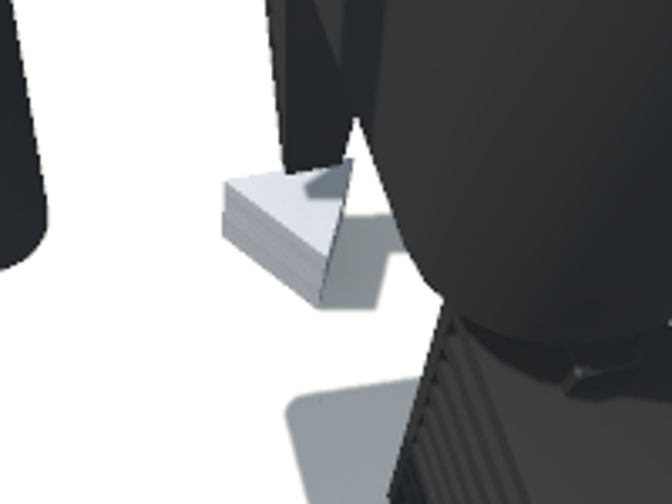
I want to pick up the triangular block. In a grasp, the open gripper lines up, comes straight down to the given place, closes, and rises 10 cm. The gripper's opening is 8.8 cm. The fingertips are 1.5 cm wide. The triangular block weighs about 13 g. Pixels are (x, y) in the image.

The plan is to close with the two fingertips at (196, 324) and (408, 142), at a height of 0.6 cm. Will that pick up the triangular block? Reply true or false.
true
